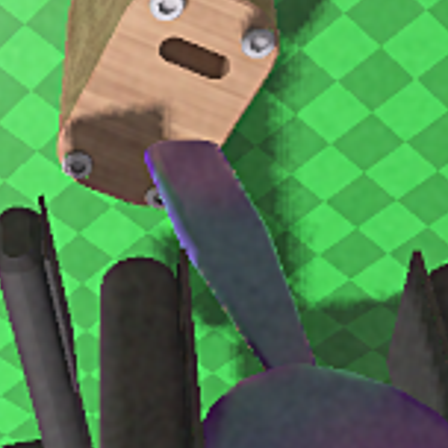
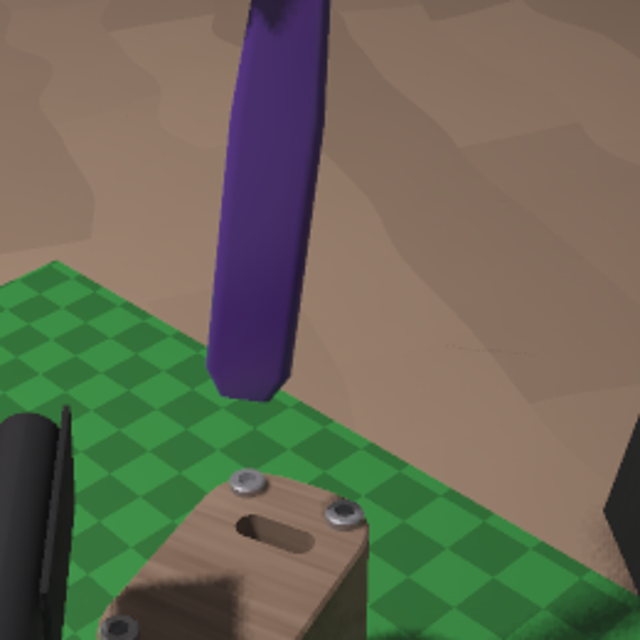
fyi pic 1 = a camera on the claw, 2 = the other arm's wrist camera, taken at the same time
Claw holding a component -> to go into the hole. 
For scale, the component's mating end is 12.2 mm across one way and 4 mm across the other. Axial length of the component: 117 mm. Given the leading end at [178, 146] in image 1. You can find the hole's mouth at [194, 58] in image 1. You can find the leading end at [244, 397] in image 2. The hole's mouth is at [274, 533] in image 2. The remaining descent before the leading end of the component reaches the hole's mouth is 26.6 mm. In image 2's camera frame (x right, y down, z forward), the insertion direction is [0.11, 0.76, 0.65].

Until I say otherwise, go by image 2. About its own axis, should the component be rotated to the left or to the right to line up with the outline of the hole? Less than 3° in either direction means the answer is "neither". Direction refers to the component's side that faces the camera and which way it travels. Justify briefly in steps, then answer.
Across its leading end, its midline runs from [219, 394] to [270, 400]
Matched to the hole, that would run from [222, 391] to [267, 403]
So it's rolled about 24° to the right
=> left
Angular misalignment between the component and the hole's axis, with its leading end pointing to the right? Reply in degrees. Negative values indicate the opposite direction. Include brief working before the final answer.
Leading end at [244, 397]
30 mm back along its center line: [269, 183]
If it were straight, that would be at [232, 204]
The difference has a component of 38.4 px to the right
At about 7.81 px/mm, that's 38.4 / 7.81 = 4.9 mm
Its rear end leans asin(4.9 / 30) = 9° that way, so its leading end points to the left
=> -9
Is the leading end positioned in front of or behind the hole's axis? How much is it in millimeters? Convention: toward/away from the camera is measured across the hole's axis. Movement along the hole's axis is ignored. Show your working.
Image 2: leading end at [244, 397], hole at [274, 533]
Image 1: leading end at [178, 146], hole at [194, 58]
Let g be the gap along the axis, d the offset away from image 2's camera, and s the offset to the right in image 2
s ≈ -3.3 mm
In image 2 it looks 19.7 mm out along the axis: 0.73 g + 0.68 d + 0.01 s = 19.7
In image 1 it looks 13.7 mm out along the axis: 0.53 g - 0.85 d - 0.02 s = 13.7
Solving: g = 26.6 mm, d = 0.5 mm
=> behind, 0.5 mm
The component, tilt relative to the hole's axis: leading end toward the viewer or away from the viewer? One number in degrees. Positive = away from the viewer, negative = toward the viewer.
-16
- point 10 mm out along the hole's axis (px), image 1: [196, 90]
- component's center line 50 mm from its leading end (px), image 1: [243, 273]
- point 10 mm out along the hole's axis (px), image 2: [272, 485]
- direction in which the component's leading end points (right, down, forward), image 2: [-0.07, 0.90, 0.42]
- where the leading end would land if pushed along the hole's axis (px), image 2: [253, 532]
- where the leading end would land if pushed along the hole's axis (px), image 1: [175, 57]
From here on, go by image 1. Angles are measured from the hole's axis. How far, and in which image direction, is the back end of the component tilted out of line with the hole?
9° to the right
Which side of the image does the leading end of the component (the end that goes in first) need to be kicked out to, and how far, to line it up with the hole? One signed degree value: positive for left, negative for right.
-9°
